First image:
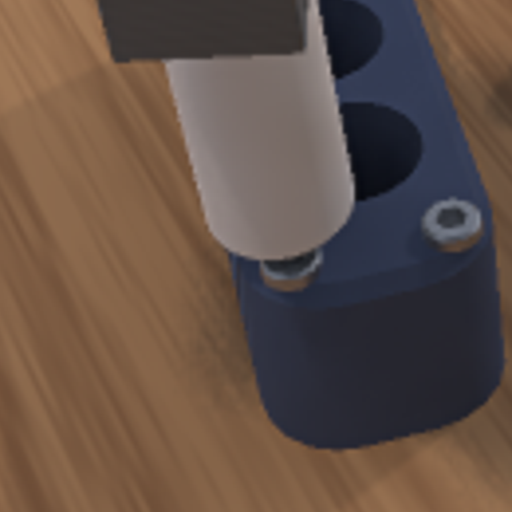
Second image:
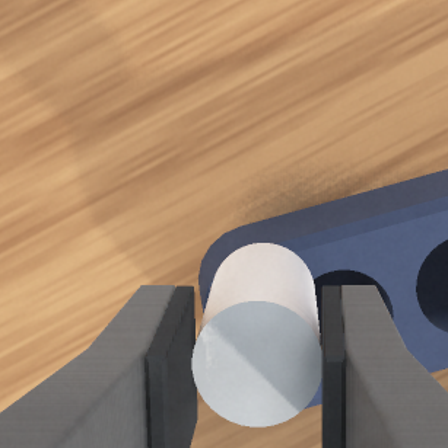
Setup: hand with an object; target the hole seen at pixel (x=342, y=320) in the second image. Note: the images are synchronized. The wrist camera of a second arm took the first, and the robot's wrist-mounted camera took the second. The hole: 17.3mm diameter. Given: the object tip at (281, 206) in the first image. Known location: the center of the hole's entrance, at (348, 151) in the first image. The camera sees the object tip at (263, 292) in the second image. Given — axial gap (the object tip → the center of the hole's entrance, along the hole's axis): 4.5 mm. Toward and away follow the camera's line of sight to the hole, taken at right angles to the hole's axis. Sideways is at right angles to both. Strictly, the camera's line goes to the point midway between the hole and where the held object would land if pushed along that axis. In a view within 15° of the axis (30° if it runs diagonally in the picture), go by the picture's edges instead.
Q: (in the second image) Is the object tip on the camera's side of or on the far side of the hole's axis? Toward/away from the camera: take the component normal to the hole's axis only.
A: Camera's side

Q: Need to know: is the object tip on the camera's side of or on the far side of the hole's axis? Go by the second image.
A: Camera's side

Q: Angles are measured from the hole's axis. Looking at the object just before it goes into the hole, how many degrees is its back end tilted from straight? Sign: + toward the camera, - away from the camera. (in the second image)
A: +4°

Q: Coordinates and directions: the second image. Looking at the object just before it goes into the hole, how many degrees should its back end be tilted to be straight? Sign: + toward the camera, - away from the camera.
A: -4°

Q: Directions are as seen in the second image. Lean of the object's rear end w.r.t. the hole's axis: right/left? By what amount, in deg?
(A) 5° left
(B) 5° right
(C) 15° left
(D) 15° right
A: A

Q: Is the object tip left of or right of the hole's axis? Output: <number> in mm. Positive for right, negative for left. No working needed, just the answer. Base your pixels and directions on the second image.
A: -9.5

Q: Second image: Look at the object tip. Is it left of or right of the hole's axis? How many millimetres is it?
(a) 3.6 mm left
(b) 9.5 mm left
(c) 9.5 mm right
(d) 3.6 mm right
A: b
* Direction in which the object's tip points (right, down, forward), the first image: [0.07, 0.77, 0.64]
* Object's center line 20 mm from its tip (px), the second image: (261, 319)
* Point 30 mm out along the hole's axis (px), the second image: (373, 372)
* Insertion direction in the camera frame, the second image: [-0.13, -0.27, 0.95]
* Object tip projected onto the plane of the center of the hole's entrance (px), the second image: (261, 286)
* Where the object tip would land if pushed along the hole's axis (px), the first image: (286, 236)

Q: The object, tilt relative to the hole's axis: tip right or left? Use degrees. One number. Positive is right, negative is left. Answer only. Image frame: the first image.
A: 3

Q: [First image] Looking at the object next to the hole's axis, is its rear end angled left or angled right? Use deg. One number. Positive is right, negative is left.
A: -3
